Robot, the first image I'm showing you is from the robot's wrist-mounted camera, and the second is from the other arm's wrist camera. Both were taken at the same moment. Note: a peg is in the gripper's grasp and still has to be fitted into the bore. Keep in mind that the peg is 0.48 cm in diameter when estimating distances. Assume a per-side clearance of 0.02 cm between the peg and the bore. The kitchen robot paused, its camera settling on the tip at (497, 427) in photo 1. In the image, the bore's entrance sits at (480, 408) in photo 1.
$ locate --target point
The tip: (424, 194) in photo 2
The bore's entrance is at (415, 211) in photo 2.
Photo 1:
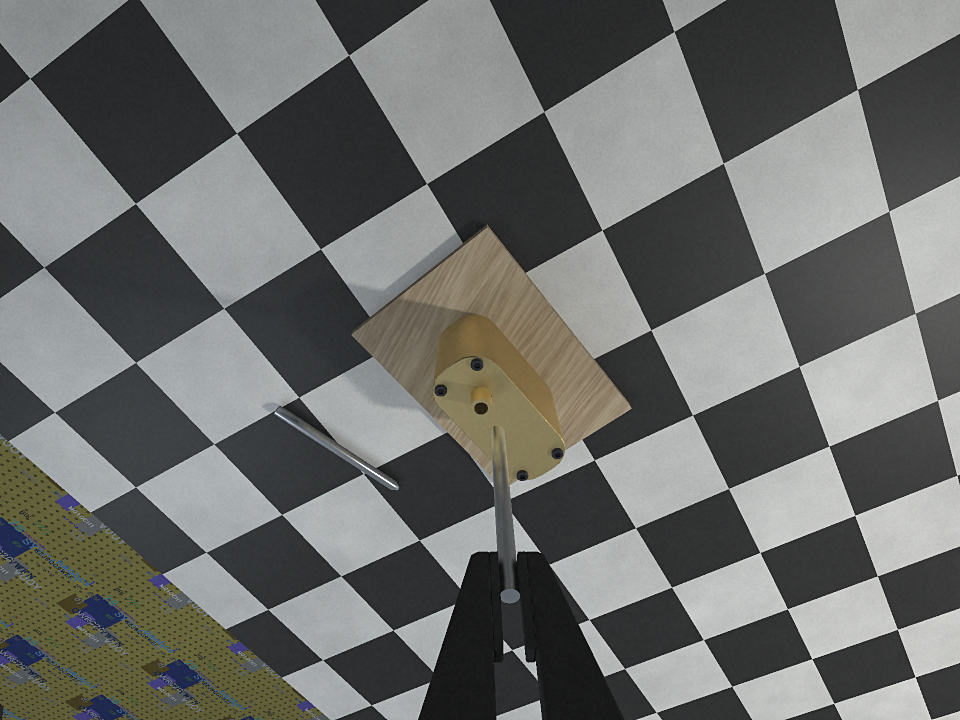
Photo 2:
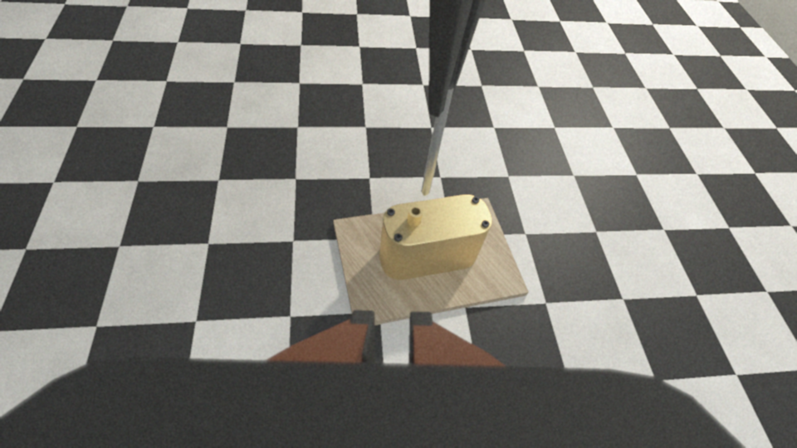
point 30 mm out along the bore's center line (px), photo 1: (482, 459)
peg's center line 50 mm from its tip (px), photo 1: (505, 531)
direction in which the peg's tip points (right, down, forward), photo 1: [-0.01, -0.44, 0.90]
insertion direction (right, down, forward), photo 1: [-0.01, -0.44, 0.90]
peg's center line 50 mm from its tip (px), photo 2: (439, 124)
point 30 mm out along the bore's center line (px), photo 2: (423, 174)
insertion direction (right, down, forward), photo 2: [-0.10, 0.57, 0.82]
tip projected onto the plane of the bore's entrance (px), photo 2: (422, 205)
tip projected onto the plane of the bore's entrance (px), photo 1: (495, 412)
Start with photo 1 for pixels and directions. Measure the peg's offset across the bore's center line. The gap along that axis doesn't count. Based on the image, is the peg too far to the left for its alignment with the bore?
No
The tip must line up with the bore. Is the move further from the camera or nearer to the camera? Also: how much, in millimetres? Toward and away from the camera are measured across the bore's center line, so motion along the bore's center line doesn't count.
nearer, 2 mm
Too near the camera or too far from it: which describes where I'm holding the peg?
Too far from it.
